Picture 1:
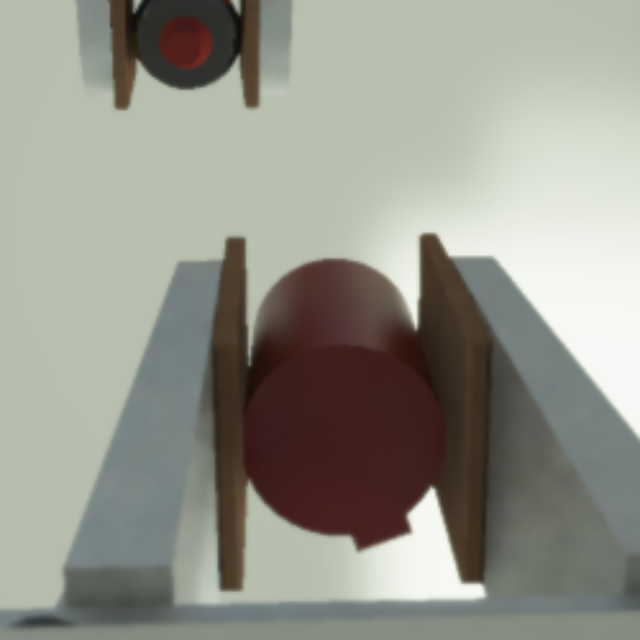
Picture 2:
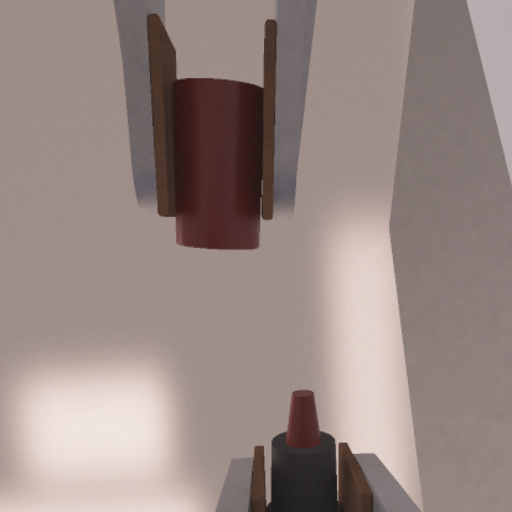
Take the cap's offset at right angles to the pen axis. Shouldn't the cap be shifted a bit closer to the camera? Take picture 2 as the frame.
Yes

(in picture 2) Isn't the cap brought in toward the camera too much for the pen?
No

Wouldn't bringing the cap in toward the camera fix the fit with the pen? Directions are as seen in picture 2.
Yes

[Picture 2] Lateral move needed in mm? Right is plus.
16 mm

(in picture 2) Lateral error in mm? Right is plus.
-16 mm

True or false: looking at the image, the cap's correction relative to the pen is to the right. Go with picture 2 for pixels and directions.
True

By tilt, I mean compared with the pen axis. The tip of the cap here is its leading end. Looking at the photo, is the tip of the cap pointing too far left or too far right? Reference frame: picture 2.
It's pointing too far left.

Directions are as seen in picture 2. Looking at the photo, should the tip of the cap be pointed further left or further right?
It should be pointed further right.
